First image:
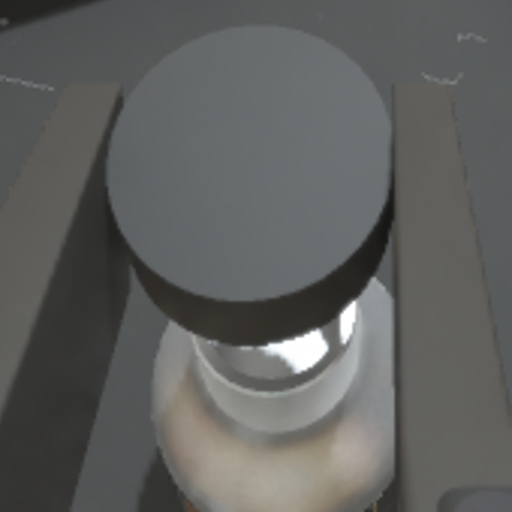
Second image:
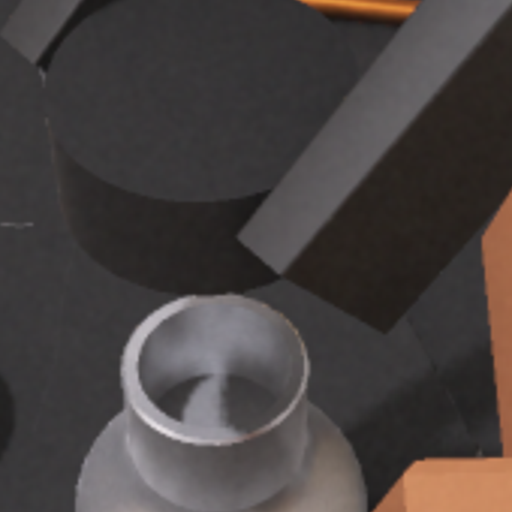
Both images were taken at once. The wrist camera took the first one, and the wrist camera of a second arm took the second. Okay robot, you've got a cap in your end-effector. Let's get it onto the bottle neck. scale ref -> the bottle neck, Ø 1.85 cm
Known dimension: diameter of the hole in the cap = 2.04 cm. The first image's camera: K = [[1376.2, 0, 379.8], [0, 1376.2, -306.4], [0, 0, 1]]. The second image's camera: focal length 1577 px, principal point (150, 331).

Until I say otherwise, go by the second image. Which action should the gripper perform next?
It's lined up and straight, so guide it straight on.
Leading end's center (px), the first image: (259, 207)
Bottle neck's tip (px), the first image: (273, 304)
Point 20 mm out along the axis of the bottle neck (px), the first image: (261, 230)
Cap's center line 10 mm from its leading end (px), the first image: (252, 161)
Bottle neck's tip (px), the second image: (214, 364)
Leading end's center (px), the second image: (205, 182)
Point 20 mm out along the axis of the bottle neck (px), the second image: (207, 231)
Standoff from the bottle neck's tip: 26.1 mm
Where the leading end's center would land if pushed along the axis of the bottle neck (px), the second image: (214, 362)
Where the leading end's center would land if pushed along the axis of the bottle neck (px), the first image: (275, 305)
